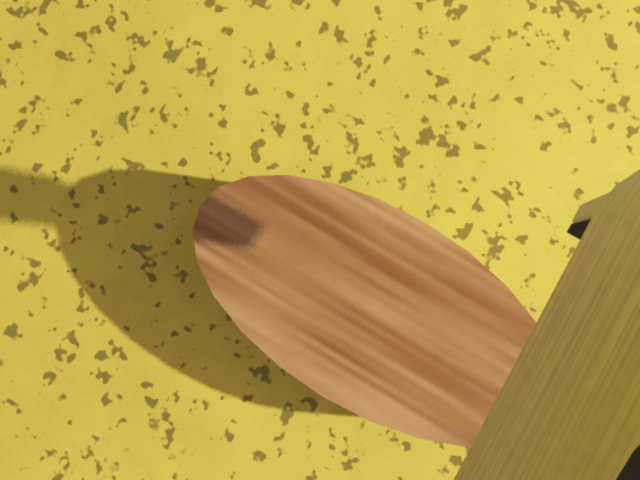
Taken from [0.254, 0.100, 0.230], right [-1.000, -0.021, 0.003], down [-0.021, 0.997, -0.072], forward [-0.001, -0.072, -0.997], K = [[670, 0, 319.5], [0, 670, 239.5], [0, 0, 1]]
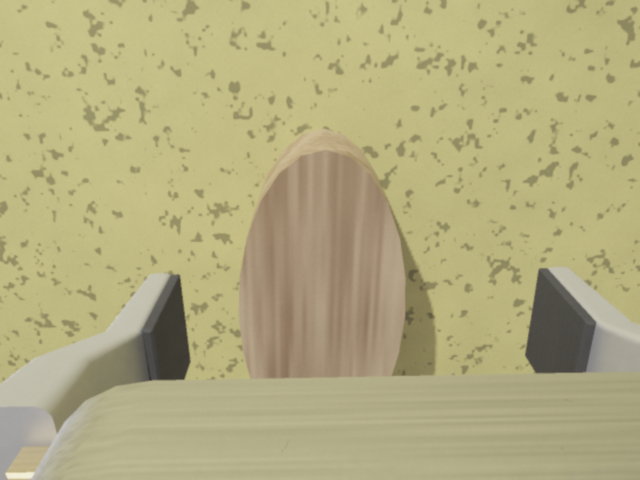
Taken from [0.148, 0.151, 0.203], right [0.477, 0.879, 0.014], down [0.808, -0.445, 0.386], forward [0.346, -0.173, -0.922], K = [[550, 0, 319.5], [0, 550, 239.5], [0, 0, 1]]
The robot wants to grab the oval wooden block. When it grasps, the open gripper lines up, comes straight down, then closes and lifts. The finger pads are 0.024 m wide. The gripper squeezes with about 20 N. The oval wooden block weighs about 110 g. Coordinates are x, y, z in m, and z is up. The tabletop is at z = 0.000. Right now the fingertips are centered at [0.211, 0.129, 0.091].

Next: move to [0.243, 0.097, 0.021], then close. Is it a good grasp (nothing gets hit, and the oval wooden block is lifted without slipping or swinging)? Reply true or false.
true

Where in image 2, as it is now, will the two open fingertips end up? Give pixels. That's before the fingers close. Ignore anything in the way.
[200, 322] and [413, 318]

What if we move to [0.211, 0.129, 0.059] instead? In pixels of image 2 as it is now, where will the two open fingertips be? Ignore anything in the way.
[209, 261] and [490, 257]

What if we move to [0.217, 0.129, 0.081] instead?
[206, 315] and [523, 309]

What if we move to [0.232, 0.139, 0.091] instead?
[270, 363] and [600, 357]
